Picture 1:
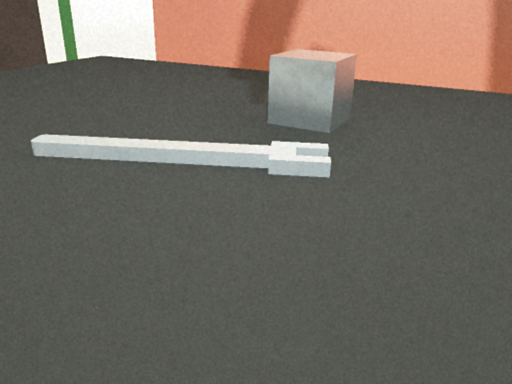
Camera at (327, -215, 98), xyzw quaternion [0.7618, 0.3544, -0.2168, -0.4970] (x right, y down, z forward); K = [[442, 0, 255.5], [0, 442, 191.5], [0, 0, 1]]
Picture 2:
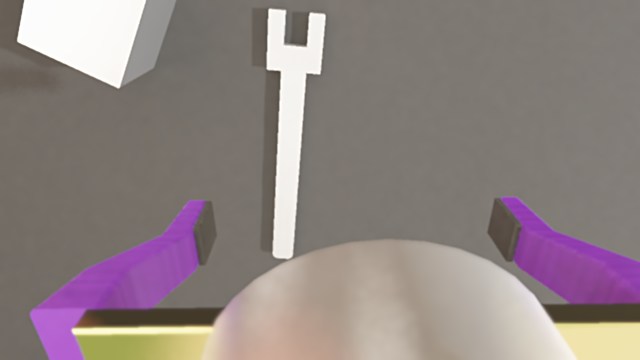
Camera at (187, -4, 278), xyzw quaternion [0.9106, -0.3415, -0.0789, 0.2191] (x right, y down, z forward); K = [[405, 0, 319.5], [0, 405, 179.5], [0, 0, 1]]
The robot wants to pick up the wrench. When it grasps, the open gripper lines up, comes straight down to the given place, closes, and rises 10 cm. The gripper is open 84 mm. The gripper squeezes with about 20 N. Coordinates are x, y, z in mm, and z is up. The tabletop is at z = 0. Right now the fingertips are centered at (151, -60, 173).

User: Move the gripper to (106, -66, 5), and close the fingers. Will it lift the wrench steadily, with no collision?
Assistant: Yes
